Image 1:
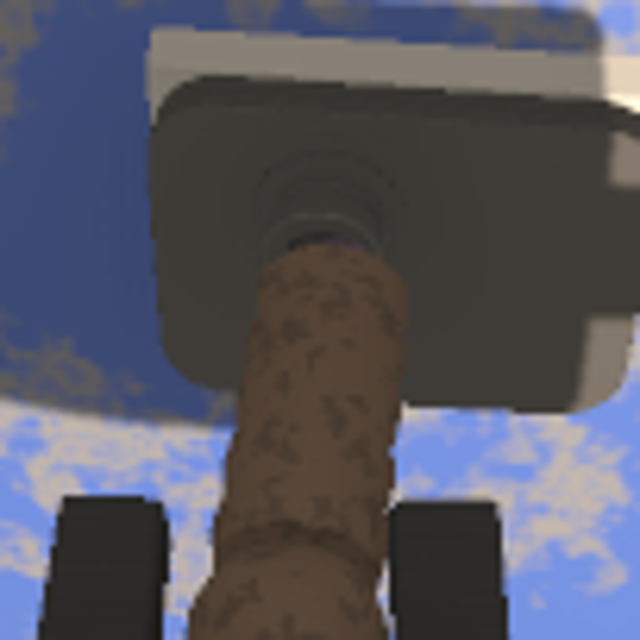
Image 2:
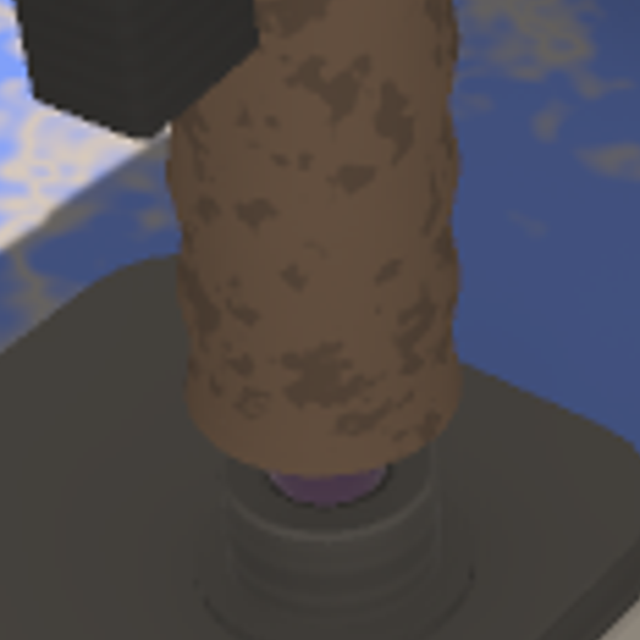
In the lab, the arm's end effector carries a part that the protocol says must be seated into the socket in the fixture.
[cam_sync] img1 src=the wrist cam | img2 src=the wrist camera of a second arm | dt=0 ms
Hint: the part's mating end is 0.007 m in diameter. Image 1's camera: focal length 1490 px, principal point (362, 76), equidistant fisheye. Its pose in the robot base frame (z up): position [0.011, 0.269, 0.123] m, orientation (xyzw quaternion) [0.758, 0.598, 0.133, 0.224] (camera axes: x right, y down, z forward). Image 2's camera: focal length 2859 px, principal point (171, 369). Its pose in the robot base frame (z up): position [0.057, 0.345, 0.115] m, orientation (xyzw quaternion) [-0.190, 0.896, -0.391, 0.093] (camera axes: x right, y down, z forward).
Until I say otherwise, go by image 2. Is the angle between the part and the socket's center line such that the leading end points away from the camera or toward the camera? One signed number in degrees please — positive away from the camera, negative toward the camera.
0
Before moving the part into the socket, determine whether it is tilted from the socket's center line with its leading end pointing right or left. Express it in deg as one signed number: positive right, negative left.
-1
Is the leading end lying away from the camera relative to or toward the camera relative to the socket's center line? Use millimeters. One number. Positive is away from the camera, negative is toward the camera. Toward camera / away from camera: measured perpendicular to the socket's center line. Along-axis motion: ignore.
-2.3
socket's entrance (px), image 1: (321, 260)
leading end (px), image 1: (337, 263)
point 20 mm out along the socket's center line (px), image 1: (302, 399)
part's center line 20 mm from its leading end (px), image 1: (318, 402)
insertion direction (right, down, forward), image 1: [0.07, -0.57, 0.82]
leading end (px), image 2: (326, 465)
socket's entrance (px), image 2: (328, 462)
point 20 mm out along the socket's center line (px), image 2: (310, 185)
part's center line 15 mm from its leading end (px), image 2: (317, 258)
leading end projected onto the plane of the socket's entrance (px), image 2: (328, 488)
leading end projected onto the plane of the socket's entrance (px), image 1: (338, 251)
